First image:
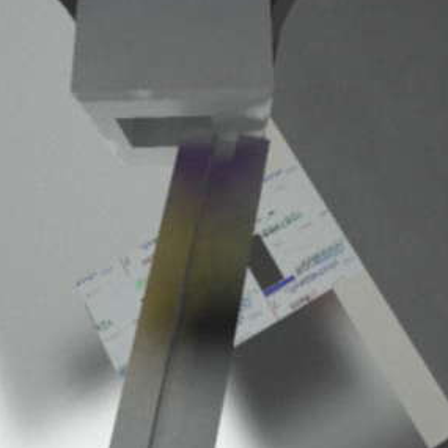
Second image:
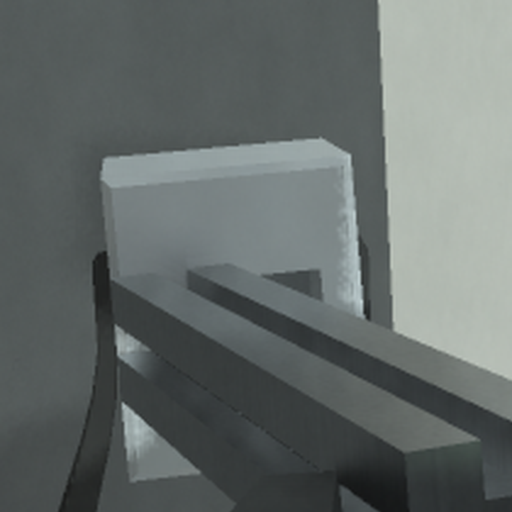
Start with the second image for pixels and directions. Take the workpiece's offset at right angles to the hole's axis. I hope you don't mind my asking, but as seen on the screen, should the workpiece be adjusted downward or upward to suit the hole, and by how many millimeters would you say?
Downward, 2.2 mm

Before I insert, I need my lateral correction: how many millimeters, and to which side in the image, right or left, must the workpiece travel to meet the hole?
14.2 mm, right

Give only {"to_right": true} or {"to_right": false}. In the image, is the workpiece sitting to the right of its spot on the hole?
{"to_right": false}

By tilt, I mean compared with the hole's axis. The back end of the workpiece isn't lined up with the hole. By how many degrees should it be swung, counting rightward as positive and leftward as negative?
-12°

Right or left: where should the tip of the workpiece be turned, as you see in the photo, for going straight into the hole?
right

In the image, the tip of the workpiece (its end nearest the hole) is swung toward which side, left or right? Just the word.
left
